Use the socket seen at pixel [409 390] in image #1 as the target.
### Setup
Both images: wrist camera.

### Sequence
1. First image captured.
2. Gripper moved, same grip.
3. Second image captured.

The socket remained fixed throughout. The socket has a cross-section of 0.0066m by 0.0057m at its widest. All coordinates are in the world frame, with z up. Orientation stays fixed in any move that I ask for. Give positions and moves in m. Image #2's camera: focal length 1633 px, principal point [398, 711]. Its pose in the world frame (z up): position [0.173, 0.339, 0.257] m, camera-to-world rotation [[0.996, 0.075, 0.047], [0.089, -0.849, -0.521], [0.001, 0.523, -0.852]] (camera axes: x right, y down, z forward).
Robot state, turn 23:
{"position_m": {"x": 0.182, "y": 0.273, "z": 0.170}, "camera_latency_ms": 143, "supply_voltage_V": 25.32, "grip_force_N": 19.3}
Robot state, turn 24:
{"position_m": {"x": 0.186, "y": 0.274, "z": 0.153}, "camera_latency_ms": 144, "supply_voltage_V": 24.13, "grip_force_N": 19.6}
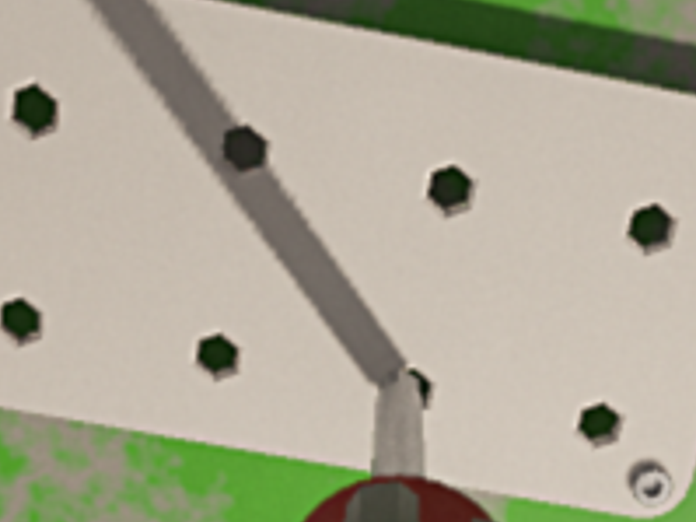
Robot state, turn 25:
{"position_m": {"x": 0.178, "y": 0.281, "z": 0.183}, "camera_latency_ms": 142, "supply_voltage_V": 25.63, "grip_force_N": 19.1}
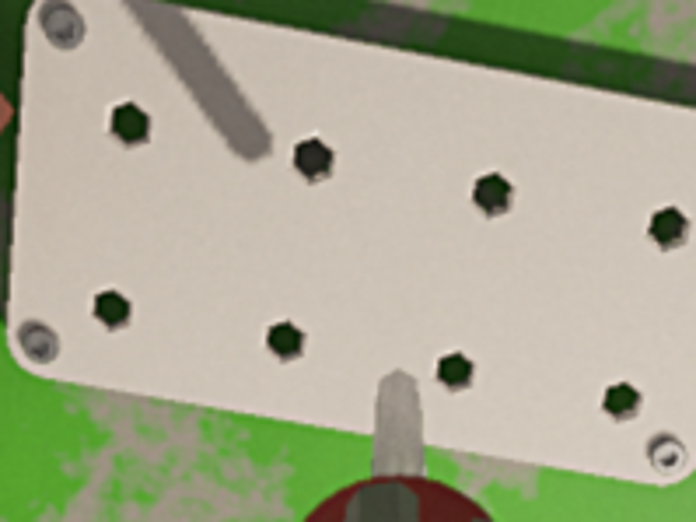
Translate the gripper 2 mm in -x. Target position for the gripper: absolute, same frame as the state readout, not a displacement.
{"x": 0.176, "y": 0.281, "z": 0.183}
